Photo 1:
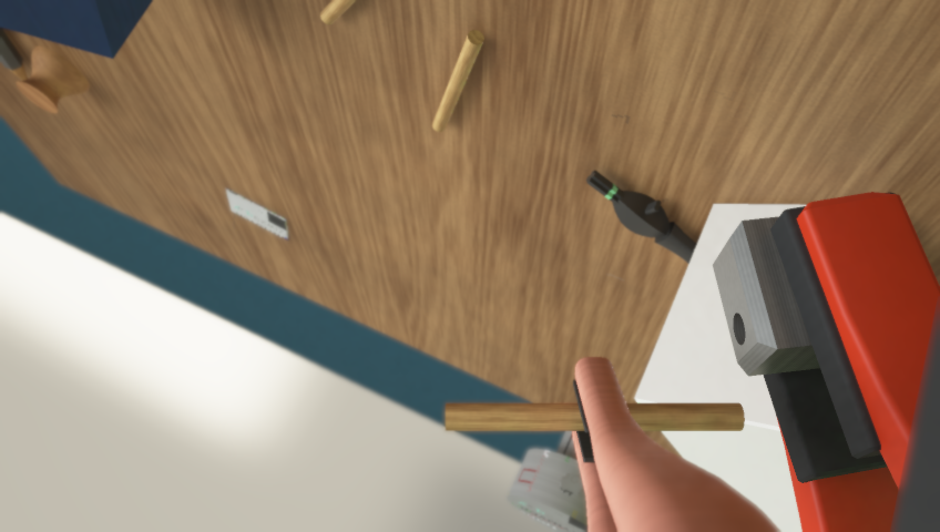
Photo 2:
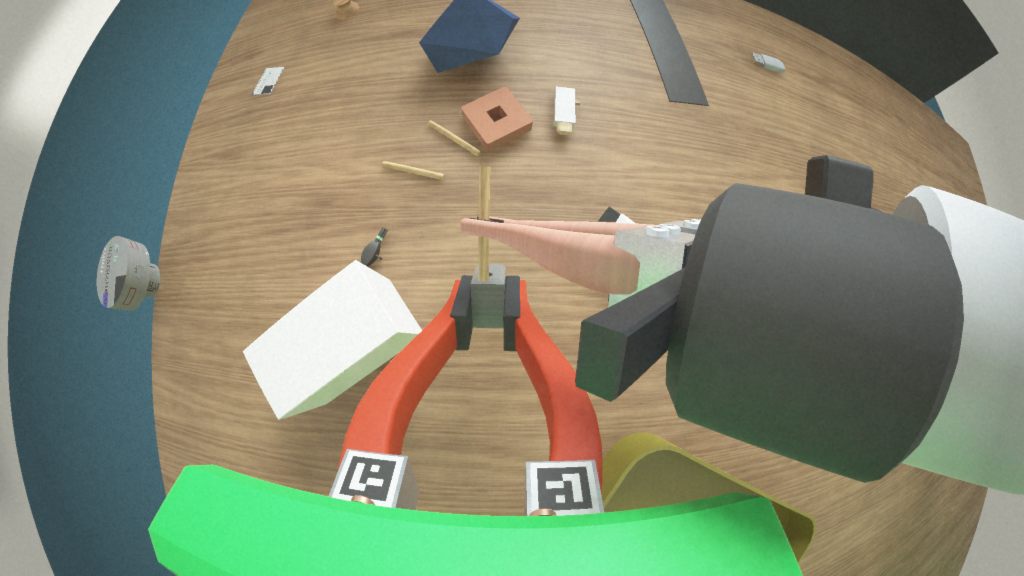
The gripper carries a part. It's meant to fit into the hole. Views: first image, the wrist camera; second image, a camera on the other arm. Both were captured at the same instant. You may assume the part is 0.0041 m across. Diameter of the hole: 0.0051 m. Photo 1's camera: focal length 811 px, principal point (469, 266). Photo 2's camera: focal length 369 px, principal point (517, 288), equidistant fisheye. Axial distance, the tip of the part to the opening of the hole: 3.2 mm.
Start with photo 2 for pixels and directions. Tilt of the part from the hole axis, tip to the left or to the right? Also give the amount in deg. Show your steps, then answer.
Tip at (483, 279)
30 mm back along its center line: (484, 204)
If it were straight, that would be at (482, 205)
The difference has a component of 2.1 px to the right
At about 2.67 px/mm, that's 2.1 / 2.67 = 0.8 mm
Its back end leans asin(0.8 / 30) = 2° that way, so its tip points to the left
Final answer: 2 degrees left

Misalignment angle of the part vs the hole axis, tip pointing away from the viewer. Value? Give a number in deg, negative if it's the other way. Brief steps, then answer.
If it were straight, the part would be seen about 67° from end-on
It's seen about 73° from end-on
Its back end leans 73 - 67 = 6° away from the viewer, so its tip points toward the viewer
Final answer: -6

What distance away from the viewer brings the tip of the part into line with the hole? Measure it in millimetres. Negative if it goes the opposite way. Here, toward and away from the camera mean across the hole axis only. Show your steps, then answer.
Photo 2: tip at (483, 279), hole at (486, 274)
Photo 1: tip at (740, 416), hole at (739, 329)
Let g be the gap along the axis, d the offset away from photo 2's camera, and s the offset to the right in photo 2
s ≈ -1.4 mm
In photo 2 it looks -2.1 mm out along the axis: 0.93 g + 0.37 d = -2.1
In photo 1 it looks 13.1 mm across the axis (down is positive): -0.93 d - 0.38 s = 13.1
Solving: g = 3.1 mm, d = -13.5 mm
Final answer: 13.5

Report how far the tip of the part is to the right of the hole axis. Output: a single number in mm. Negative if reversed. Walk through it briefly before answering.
Tip at (483, 279), hole at (486, 274)
Gap along the axis ≈ 3.2 mm
Pushed straight in, it lands at (483, 287)
Its miss has a component of 3.3 px to the left
Scale that way ≈ 2.39 px/mm
Offset = 3.3 / 2.39 = 1.4 mm
Final answer: -1.4

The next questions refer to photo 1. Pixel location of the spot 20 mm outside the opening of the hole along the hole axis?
(613, 343)

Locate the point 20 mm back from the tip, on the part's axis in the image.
(607, 416)

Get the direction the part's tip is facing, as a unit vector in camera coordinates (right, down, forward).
[1.00, 0.00, 0.00]

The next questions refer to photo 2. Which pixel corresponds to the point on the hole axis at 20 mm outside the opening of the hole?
(486, 229)

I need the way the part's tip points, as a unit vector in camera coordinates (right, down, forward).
[-0.03, 0.95, 0.30]

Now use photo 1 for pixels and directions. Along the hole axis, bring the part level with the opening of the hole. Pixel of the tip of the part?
(760, 414)

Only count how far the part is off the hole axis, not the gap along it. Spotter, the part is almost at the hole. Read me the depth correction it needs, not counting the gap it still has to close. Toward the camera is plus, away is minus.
-3.1 mm
